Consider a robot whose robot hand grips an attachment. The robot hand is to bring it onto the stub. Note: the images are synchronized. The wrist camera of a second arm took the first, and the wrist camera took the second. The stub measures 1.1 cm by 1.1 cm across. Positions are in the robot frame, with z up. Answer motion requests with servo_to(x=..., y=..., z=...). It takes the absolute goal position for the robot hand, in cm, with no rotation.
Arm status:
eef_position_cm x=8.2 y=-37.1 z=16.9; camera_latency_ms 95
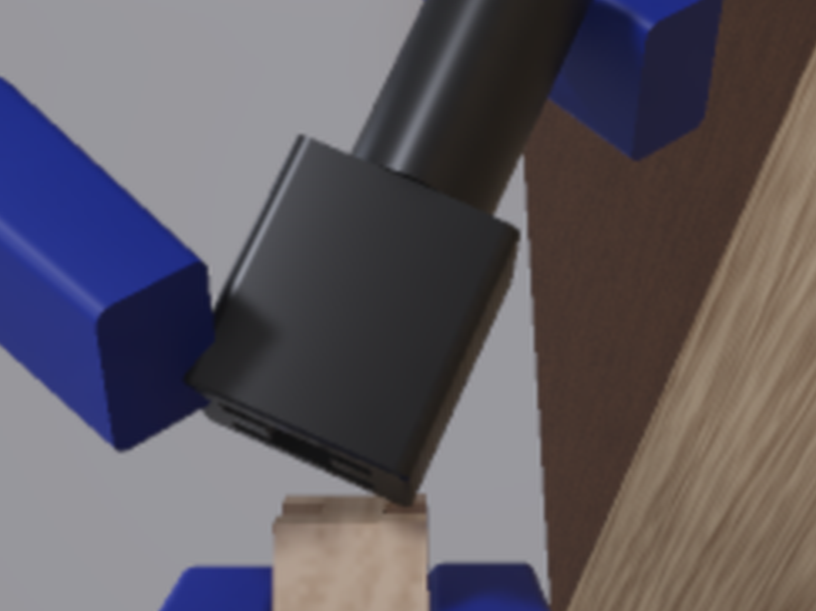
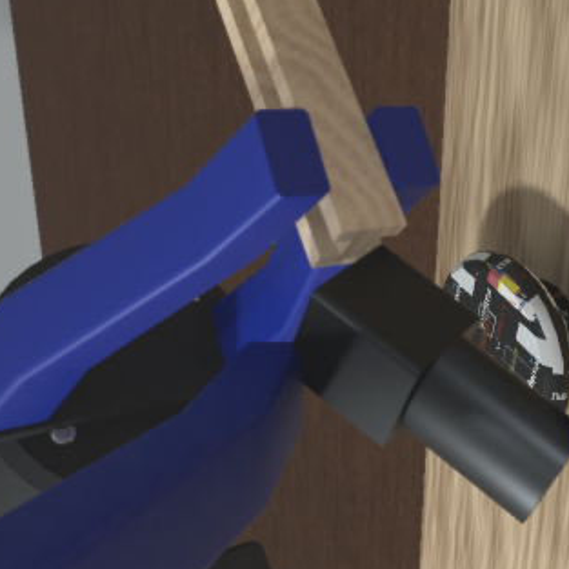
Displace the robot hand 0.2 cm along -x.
servo_to(x=8.0, y=-37.1, z=16.9)
